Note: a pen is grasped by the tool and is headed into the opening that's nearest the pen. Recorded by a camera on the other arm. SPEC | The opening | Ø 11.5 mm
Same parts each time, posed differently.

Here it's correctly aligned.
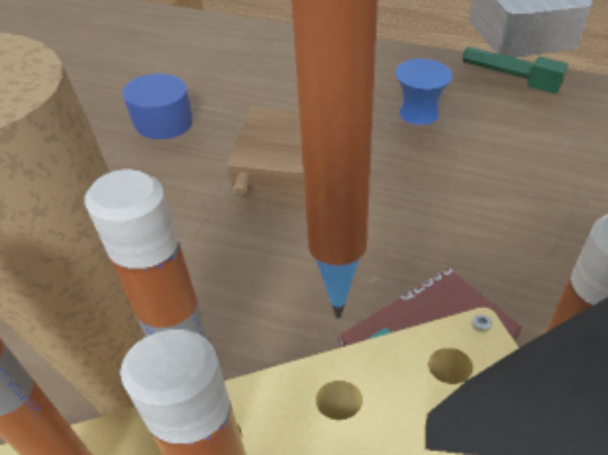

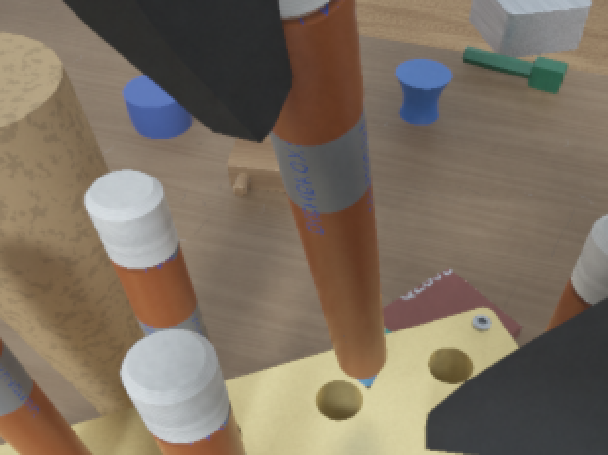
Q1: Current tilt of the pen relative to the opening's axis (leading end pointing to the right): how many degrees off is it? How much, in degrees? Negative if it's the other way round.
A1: +6

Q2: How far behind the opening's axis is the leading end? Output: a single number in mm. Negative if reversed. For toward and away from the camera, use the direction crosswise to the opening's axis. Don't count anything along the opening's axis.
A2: -1

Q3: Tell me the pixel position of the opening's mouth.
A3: [339, 399]
